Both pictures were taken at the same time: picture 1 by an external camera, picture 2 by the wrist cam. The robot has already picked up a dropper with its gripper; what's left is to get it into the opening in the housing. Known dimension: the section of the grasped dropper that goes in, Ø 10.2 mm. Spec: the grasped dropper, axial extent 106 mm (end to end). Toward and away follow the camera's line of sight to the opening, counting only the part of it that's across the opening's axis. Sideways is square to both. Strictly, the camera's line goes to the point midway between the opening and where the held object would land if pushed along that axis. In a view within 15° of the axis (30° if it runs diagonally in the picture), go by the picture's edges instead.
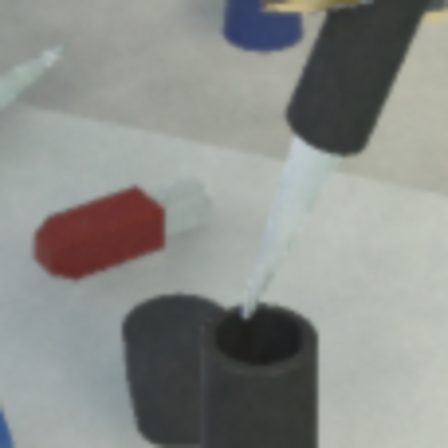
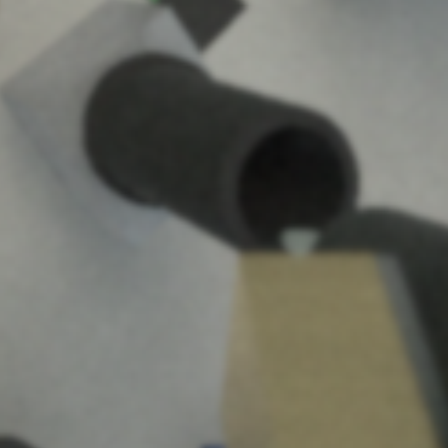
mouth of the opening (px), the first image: (259, 336)
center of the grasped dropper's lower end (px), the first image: (245, 315)
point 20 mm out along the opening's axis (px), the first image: (259, 246)
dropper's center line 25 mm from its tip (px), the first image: (291, 208)
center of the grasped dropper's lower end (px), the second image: (289, 238)
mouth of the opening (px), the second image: (292, 188)
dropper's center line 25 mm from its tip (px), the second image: (336, 264)
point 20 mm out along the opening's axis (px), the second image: (378, 225)
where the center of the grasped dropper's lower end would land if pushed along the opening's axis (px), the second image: (287, 237)
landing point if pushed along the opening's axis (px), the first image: (245, 317)

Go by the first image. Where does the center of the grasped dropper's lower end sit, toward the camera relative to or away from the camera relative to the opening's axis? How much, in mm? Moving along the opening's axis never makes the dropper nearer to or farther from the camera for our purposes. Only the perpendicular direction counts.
away, 6.2 mm

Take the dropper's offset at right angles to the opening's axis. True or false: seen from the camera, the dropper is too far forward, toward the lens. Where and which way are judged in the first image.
False
